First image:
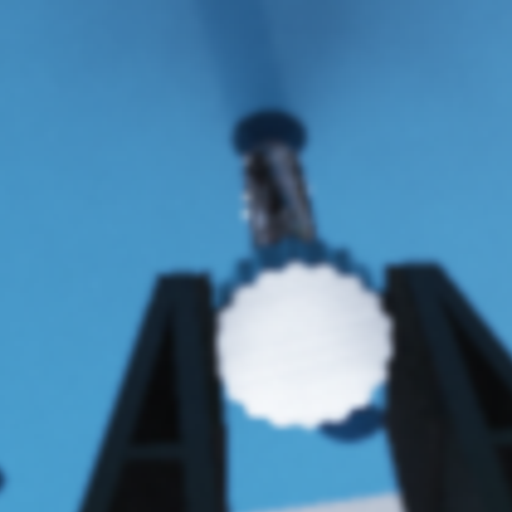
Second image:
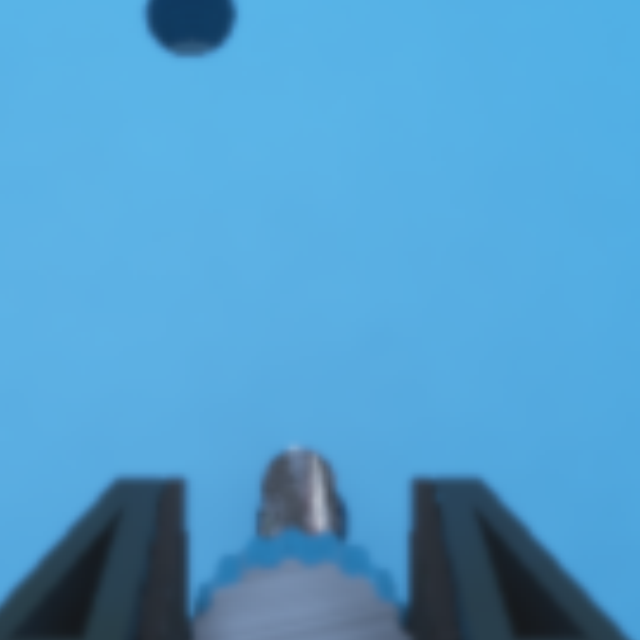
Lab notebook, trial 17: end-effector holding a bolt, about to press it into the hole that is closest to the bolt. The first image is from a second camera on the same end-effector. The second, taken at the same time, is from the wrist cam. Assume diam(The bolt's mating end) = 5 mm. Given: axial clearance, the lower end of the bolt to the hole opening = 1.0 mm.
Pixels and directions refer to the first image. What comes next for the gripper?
Tilt the bolt's rear end 3° to the left and 22° away from the viewer, pivoting on its leading end. Shift the bolt 3 mm toward the viewer. Then slide it straight in.
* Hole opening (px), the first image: [269, 138]
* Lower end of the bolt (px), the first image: [272, 171]
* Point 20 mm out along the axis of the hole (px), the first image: [276, 326]
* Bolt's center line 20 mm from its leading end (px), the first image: [290, 274]
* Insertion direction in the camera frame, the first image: [0.01, -0.75, 0.66]
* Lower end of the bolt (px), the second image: [298, 482]
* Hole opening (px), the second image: [302, 522]
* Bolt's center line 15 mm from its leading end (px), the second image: [299, 559]
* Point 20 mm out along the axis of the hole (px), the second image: [316, 502]
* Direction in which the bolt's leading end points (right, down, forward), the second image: [0.00, -0.26, 0.97]
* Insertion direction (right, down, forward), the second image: [-0.04, 0.12, 0.99]
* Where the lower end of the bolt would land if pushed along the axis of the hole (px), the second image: [298, 483]
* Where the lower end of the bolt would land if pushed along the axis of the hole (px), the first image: [272, 162]
